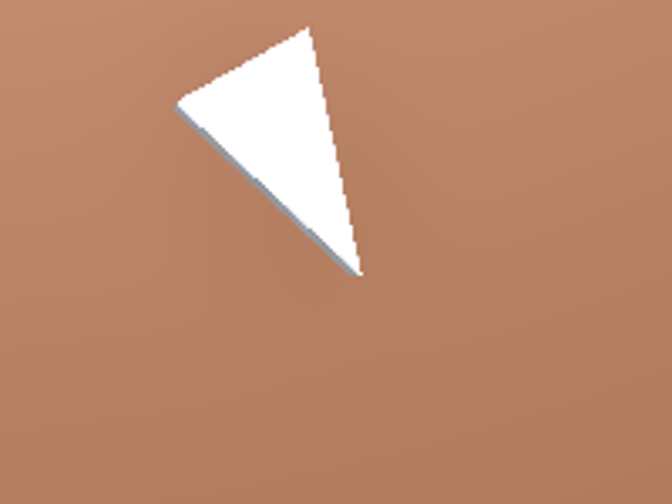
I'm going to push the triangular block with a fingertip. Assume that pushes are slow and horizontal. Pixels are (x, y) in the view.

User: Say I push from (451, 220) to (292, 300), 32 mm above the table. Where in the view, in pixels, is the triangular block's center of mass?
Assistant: (278, 138)

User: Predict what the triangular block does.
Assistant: It slides, and turns clockwise by about 25° (seen from above).
